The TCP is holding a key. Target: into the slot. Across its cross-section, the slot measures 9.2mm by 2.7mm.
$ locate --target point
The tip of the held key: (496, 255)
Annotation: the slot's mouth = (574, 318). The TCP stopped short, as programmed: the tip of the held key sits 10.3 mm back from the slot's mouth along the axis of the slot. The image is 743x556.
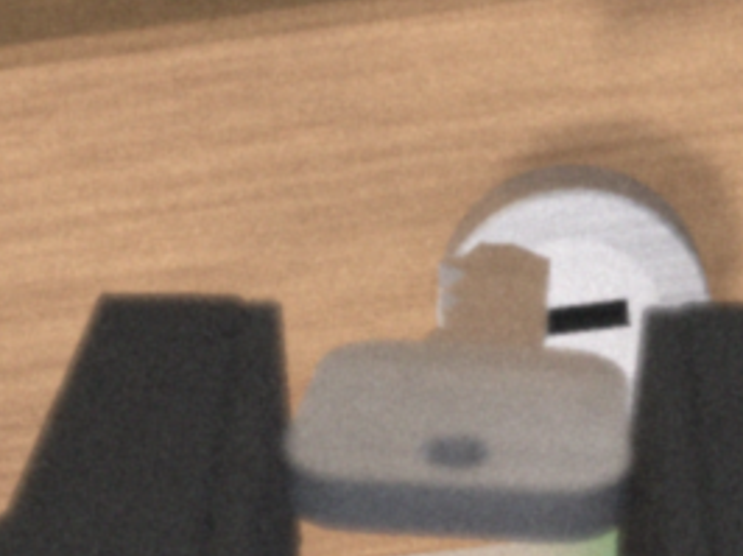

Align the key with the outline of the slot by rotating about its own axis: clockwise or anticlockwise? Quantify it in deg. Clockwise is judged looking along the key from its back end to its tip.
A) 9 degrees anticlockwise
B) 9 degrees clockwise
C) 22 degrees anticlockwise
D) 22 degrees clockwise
A
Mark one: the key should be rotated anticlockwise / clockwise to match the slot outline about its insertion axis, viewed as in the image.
anticlockwise
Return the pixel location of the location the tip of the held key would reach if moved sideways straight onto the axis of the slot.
(582, 380)
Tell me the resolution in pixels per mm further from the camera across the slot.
10.9
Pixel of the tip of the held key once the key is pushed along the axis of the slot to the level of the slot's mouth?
(494, 201)
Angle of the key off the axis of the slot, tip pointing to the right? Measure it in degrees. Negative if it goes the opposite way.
4
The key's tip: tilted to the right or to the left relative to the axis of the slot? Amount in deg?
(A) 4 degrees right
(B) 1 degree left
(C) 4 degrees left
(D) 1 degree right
A
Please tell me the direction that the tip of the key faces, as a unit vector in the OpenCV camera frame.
[0.08, -0.15, 0.99]
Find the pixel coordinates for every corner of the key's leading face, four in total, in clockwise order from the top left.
(479, 242), (513, 243), (512, 268), (479, 266)
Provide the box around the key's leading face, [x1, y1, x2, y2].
[479, 242, 513, 268]
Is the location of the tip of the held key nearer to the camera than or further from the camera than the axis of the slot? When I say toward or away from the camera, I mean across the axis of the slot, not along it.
Nearer
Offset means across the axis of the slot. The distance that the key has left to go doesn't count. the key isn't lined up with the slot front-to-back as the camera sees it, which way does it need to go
back, away from the camera
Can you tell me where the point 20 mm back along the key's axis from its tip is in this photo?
(476, 361)
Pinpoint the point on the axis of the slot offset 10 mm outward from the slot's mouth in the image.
(582, 378)
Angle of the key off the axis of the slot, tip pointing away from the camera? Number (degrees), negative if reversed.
6
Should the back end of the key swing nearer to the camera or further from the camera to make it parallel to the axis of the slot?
Further
